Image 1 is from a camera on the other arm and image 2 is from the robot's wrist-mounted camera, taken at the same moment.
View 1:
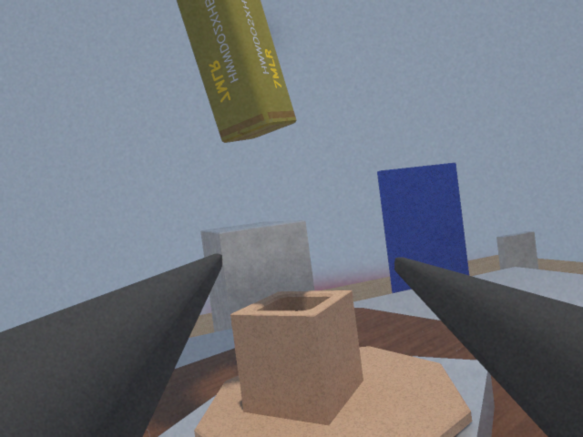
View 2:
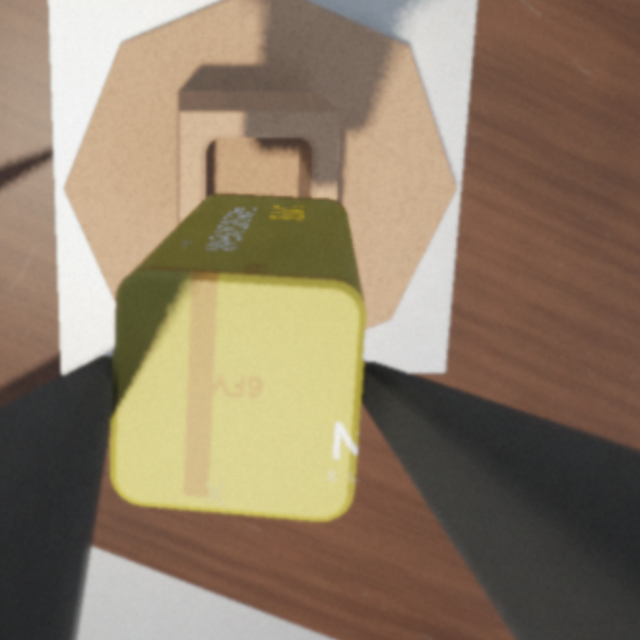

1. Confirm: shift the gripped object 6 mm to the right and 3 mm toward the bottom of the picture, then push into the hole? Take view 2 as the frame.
Not yet. Tilt the gripped object's tail end 9° to the right and 6° toward the bottom of the picture, pivoting on its leading end. Then make that move, and slide it straight in.

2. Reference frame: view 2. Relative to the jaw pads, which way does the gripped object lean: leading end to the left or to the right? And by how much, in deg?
9° right

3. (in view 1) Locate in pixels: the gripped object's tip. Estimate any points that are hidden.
[260, 132]

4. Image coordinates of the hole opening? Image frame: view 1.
[293, 301]

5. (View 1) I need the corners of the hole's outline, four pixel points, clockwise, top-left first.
[251, 309], [282, 294], [333, 293], [307, 310]

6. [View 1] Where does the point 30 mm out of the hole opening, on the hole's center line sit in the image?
[286, 243]

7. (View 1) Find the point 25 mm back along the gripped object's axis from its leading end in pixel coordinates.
[245, 82]

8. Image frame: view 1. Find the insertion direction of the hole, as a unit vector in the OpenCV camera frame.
[0.13, 0.99, 0.03]

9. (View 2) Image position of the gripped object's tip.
[270, 268]

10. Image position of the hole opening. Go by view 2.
[258, 191]

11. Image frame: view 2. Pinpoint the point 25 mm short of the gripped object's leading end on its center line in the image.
[263, 293]

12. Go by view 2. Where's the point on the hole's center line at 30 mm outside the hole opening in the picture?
[269, 216]

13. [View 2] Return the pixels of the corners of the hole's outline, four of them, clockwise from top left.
[206, 138], [314, 138], [309, 242], [204, 242]

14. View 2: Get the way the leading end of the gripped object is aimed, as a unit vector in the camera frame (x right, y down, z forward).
[0.13, -0.18, 0.97]

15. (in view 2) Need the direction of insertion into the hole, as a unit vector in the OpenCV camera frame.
[-0.03, -0.29, 0.96]

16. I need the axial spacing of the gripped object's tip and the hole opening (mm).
86

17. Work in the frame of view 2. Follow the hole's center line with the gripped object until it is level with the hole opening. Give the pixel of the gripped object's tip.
[239, 181]

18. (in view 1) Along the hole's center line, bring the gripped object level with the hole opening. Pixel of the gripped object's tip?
[283, 304]
